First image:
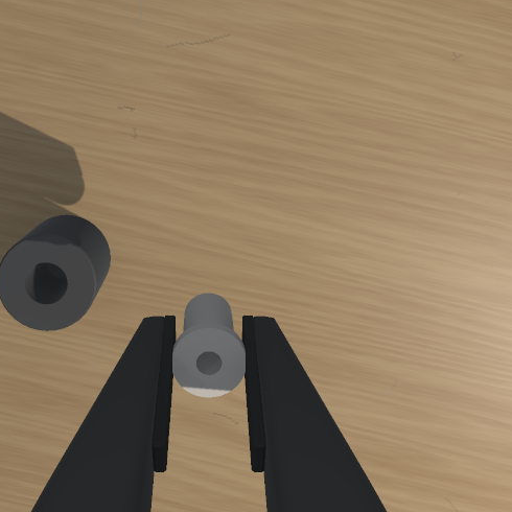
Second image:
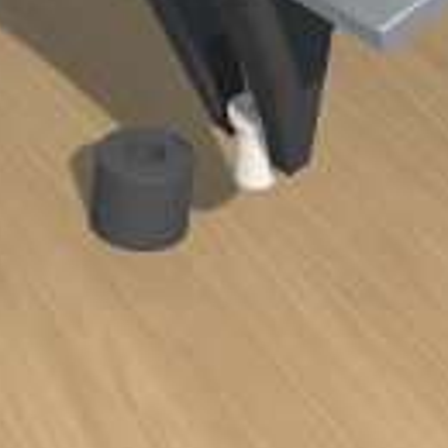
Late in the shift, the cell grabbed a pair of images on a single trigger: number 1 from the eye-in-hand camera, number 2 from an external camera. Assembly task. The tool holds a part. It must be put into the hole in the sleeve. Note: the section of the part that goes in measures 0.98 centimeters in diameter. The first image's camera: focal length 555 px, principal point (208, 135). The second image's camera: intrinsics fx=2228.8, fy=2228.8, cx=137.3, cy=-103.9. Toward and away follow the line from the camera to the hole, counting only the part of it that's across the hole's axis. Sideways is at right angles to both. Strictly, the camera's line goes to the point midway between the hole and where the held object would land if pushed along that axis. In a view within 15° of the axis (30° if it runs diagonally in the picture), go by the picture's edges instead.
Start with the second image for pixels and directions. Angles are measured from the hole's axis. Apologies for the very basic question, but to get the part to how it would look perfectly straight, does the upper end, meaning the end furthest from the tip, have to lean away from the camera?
Yes

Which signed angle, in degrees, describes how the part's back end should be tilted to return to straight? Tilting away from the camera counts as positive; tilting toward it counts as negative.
+3°

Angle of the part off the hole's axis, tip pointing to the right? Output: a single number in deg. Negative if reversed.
+3

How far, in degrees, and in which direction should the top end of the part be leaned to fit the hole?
3° to the right

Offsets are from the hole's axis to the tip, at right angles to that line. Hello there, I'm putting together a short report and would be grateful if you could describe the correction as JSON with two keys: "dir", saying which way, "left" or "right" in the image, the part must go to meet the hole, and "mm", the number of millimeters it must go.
{"dir": "left", "mm": 24.6}

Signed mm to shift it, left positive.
24.6 mm

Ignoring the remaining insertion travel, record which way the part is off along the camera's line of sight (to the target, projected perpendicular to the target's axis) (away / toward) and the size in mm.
Toward, 28.2 mm

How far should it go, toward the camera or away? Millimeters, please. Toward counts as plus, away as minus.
-28.2 mm
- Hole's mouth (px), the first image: (46, 283)
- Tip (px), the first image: (208, 315)
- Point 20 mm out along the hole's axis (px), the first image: (16, 319)
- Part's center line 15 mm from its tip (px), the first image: (208, 356)
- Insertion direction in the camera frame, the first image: [0.00, -0.09, 1.00]
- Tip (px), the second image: (255, 175)
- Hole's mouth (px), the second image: (145, 152)
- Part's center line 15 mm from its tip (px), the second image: (258, 117)
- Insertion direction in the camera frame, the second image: [-0.08, 0.90, 0.43]
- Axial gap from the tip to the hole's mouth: 15.0 mm
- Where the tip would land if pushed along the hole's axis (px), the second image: (248, 233)
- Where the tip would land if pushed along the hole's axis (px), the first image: (208, 288)
